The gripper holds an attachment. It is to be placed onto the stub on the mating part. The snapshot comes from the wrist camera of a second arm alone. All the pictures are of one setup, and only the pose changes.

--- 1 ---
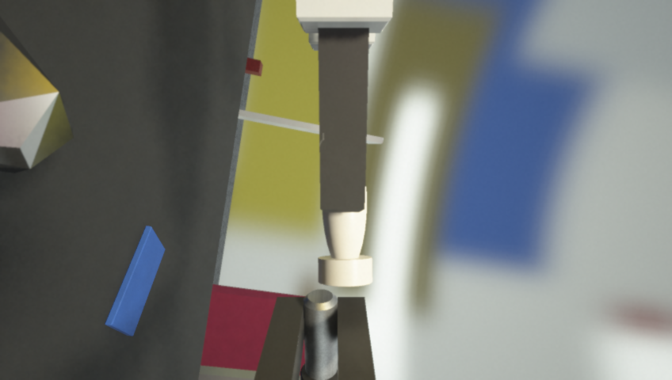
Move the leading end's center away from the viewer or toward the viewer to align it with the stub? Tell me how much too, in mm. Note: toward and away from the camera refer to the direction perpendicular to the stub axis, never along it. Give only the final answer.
Toward, 4.2 mm
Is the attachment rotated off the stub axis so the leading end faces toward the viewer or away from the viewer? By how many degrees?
Toward, 21°
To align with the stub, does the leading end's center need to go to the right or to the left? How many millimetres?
Left, 10.6 mm
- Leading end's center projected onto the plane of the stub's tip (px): [345, 290]

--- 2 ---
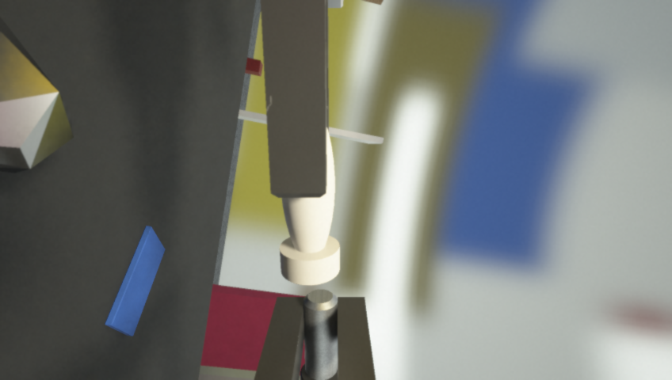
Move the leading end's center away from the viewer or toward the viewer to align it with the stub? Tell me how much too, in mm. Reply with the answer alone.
Away, 3.4 mm
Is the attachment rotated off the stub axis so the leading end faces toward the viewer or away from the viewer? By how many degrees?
Away, 3°
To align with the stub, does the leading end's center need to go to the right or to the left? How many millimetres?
Right, 3.9 mm
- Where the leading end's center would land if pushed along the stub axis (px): [311, 301]

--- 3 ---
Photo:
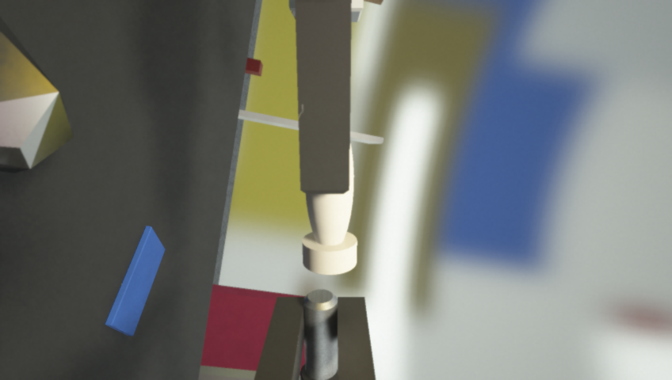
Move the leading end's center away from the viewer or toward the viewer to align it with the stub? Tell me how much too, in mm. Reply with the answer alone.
Toward, 7.7 mm
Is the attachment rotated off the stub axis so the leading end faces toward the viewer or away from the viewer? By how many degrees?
0°
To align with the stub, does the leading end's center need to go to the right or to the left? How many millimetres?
Left, 4.1 mm
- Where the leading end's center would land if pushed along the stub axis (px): [329, 286]

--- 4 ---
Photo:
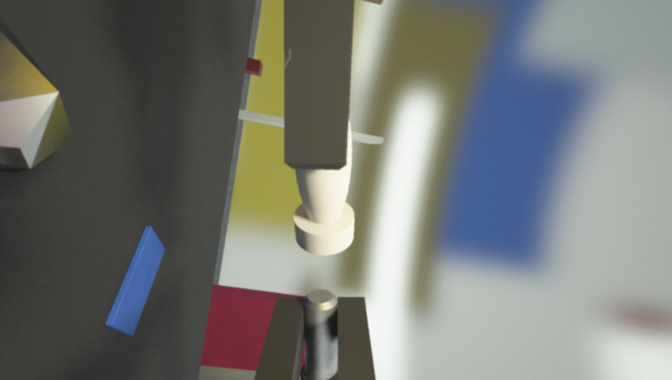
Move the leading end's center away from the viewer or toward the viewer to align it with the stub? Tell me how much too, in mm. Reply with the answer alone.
Toward, 0.8 mm
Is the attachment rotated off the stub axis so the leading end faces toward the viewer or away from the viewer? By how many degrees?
Away, 19°
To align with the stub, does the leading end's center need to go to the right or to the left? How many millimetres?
Left, 2.0 mm
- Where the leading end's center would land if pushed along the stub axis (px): [325, 294]

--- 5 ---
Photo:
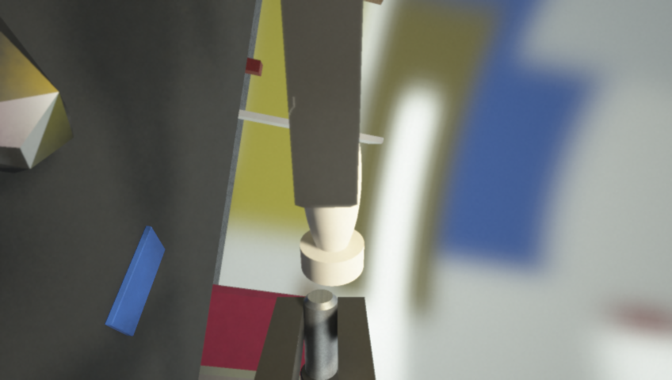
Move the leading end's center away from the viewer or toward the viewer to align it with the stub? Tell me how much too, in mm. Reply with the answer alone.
Away, 10.6 mm
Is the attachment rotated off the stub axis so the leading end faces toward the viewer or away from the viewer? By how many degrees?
Away, 12°
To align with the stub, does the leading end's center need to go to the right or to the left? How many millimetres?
Left, 4.8 mm
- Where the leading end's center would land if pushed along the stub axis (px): [332, 311]

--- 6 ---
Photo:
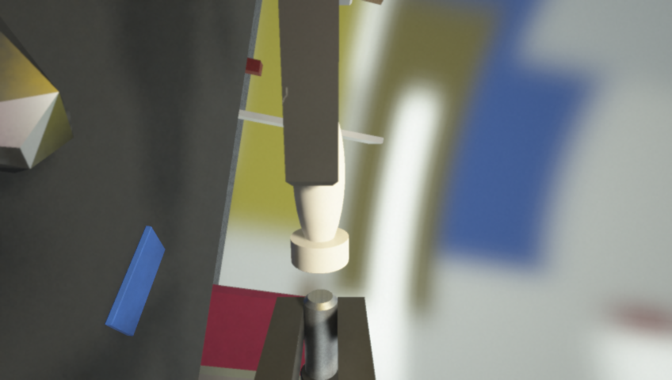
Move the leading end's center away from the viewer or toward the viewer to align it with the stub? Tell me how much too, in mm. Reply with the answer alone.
0.0 mm
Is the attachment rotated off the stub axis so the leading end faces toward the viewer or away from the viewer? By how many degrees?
0°
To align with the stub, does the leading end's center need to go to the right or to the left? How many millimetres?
0.0 mm
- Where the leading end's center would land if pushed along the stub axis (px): [320, 296]

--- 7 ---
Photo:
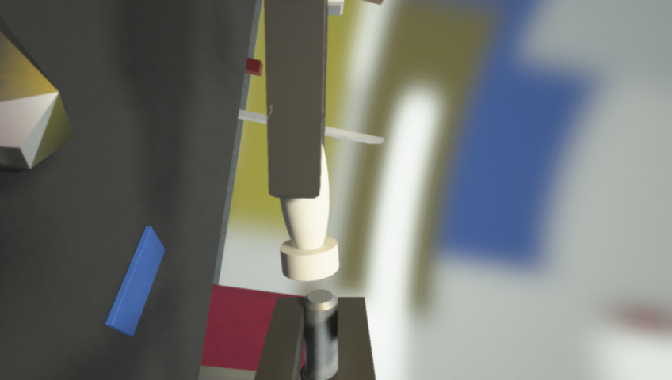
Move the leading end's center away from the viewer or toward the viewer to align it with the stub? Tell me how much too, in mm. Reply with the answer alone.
Toward, 0.6 mm
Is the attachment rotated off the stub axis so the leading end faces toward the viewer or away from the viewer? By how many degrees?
Toward, 4°
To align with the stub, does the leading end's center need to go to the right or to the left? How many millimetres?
Right, 3.9 mm
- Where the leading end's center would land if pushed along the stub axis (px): [311, 295]

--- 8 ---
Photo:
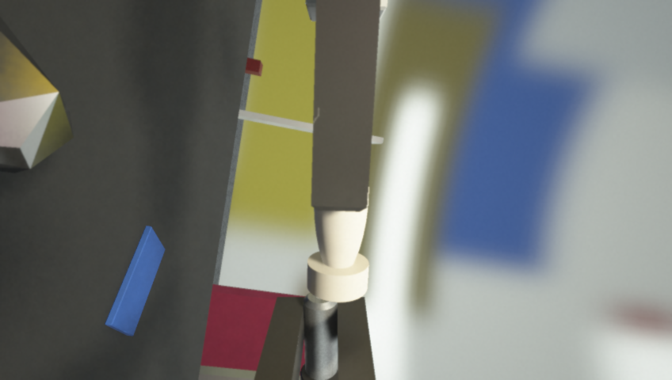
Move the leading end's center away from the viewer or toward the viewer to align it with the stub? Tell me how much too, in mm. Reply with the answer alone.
Away, 9.4 mm
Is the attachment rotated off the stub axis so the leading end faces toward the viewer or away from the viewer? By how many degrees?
Toward, 2°
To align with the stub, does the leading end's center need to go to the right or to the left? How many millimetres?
Left, 6.8 mm
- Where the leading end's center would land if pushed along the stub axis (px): [336, 309]
